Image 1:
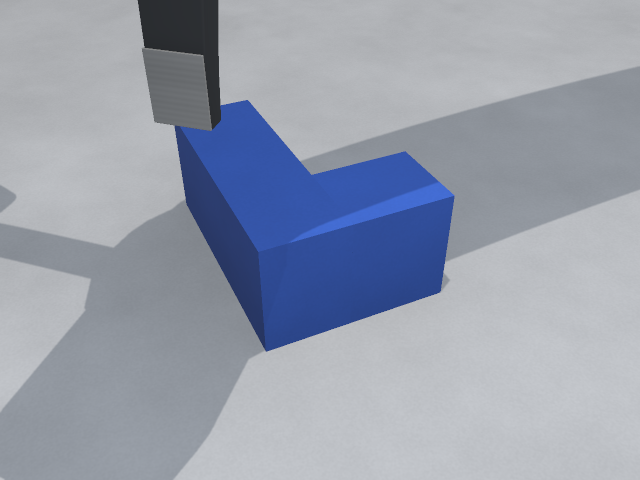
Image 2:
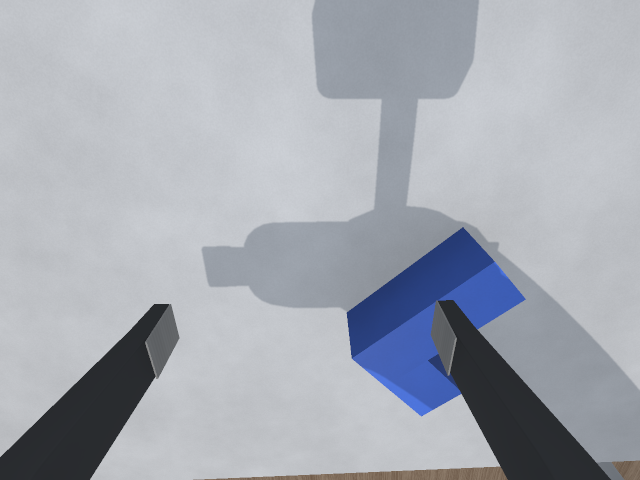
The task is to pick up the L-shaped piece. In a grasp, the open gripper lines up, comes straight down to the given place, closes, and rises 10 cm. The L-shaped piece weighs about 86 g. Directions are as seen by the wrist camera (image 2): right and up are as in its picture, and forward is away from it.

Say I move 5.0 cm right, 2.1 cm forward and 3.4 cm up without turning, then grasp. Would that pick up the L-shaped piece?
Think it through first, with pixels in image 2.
Open fingertips: (303, 236) and (526, 233)
Their height above the table: 1.3 cm
Way in: clear.
The fingers overlap it by 2.2 cm from their tips.
They only catch its edge, so the first finger pushes it aside.
Answer: No
